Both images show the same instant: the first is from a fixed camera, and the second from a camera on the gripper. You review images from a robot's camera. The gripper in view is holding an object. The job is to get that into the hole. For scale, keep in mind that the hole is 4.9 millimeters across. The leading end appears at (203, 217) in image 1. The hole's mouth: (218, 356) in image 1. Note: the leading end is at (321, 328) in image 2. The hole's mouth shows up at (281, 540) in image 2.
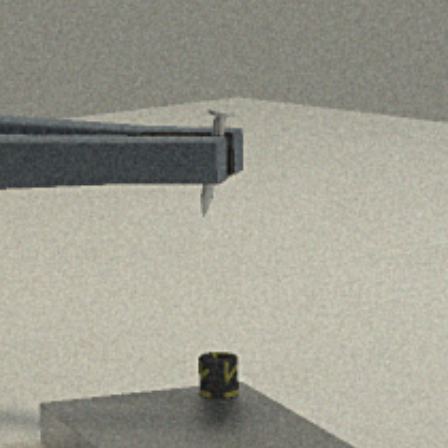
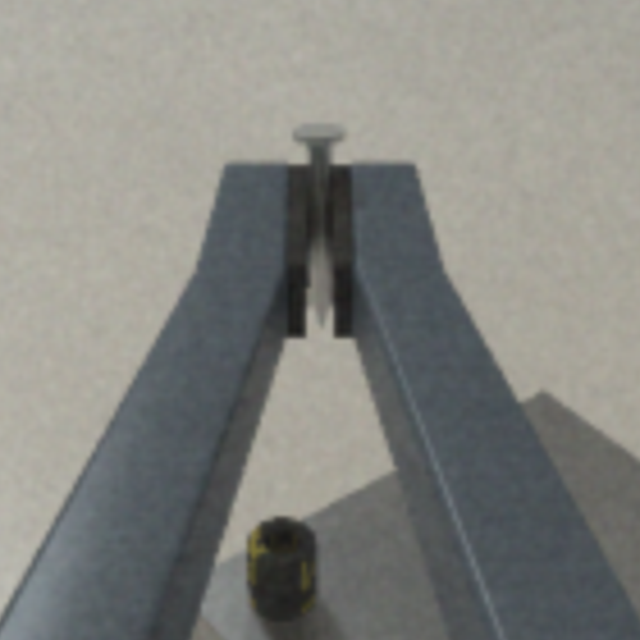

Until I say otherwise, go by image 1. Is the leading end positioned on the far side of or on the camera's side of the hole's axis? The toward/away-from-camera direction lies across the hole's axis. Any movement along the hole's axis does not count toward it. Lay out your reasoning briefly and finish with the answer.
Image 1: leading end at (203, 217), hole at (218, 356)
Image 2: leading end at (321, 328), hole at (281, 540)
Let g be the gap along the axis, d the offset away from image 1's camera, and s the offset to the right in image 1
s ≈ -2.6 mm
In image 1 it looks 33.6 mm out along the axis: 0.97 g + 0.23 d = 33.6
In image 2 it looks 5.4 mm across the axis (right is positive): -0.97 d - 0.24 s = 5.4
Solving: g = 35.8 mm, d = -4.9 mm
Answer: Camera's side
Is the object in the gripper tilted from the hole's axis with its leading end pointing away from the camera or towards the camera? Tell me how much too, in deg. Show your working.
If it were straight, the object would be seen about 80° from end-on
It's seen about 78° from end-on
Its top leans 80 - 78 = 2° towards the camera, so its leading end points away from the camera
Answer: 2 degrees away
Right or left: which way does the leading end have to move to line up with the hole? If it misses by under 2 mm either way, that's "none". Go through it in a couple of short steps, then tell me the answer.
Leading end at (203, 217), hole at (218, 356)
Gap along the axis ≈ 35.8 mm
Pushed straight in, it lands at (207, 360)
Its miss has a component of 10.6 px left
Scale that way ≈ 4.11 px/mm
Offset = 10.6 / 4.11 = 2.6 mm
Answer: Right
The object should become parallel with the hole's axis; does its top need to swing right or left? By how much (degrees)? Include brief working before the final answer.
Leading end at (203, 217)
20 mm back along its center line: (216, 137)
If it were straight, that would be at (201, 135)
The difference has a component of 15.9 px right
At about 4.18 px/mm, that's 15.9 / 4.18 = 3.8 mm
Its top leans asin(3.8 / 20) = 11° that way, so its leading end points left
Answer: 11 degrees left
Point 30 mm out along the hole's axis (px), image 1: (214, 236)
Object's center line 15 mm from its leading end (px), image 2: (320, 217)
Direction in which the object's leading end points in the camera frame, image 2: [0.01, 0.98, 0.19]
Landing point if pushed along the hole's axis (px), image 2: (321, 546)
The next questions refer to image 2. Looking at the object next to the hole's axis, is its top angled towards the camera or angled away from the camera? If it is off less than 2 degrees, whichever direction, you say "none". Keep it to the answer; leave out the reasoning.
Away
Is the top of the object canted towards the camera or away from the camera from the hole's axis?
Away
